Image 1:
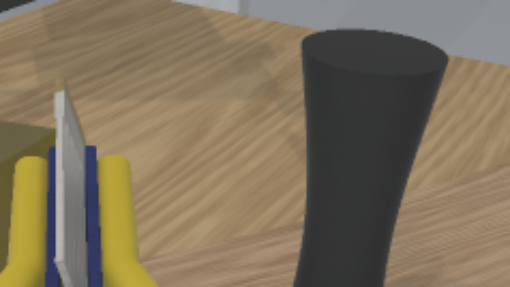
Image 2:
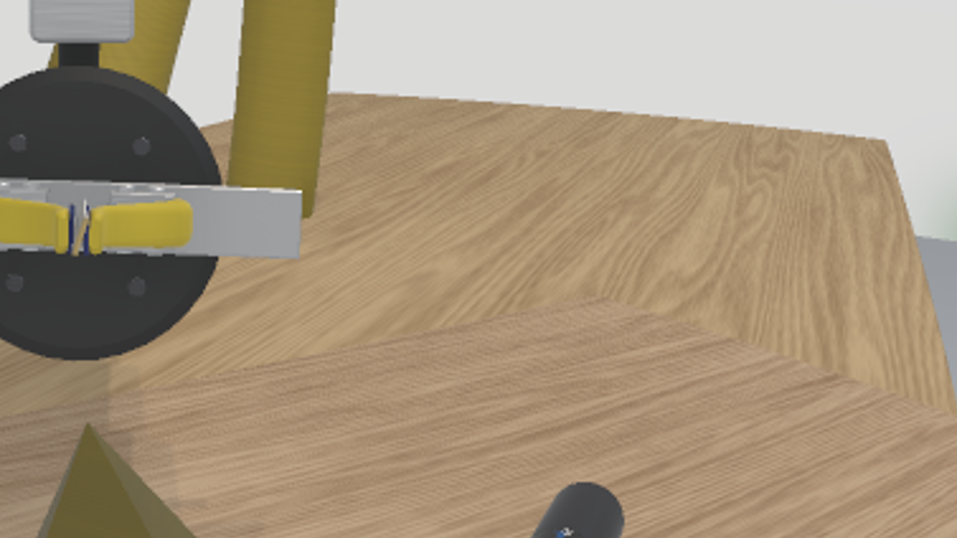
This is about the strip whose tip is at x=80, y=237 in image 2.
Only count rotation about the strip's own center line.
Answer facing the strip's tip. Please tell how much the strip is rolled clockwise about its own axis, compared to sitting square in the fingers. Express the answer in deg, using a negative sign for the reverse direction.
16
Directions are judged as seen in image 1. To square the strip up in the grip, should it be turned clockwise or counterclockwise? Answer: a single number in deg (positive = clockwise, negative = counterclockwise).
16
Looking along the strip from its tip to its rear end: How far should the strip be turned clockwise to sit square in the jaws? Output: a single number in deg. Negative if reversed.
-16
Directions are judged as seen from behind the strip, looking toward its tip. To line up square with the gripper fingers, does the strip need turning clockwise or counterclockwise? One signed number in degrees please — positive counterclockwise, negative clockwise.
-16
